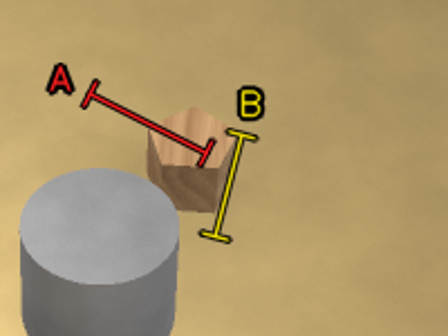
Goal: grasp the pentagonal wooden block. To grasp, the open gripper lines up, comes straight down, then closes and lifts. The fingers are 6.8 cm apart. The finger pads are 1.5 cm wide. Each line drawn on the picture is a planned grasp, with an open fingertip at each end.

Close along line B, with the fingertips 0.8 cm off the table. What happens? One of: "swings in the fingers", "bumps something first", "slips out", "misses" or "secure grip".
secure grip
